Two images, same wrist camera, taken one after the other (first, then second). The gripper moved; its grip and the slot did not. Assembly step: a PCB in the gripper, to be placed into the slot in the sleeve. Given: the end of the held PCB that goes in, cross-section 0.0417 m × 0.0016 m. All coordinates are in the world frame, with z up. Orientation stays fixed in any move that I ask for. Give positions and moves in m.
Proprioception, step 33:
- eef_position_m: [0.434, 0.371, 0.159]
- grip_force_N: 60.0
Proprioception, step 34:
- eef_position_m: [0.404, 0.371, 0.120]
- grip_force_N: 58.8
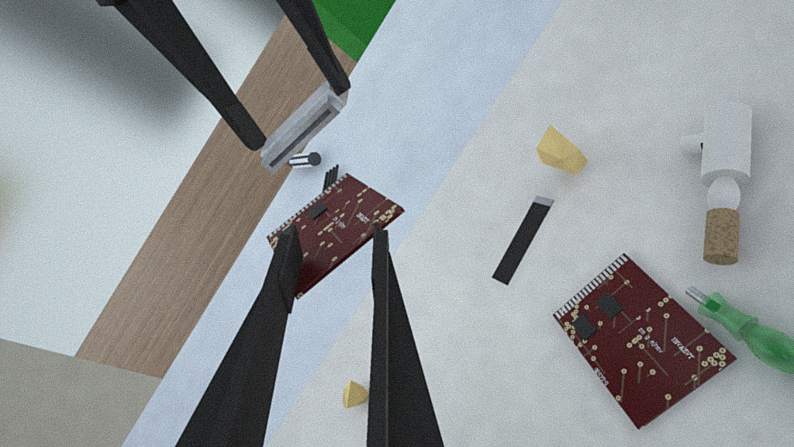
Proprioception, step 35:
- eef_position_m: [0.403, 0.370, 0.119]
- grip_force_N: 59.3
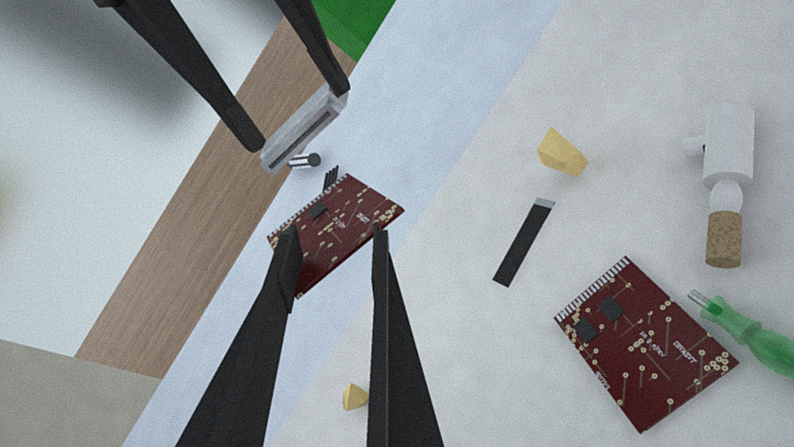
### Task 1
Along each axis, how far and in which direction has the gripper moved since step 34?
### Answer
[-0.001, -0.001, -0.001]
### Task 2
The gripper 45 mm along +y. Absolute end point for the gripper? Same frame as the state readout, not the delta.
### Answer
[0.403, 0.415, 0.119]
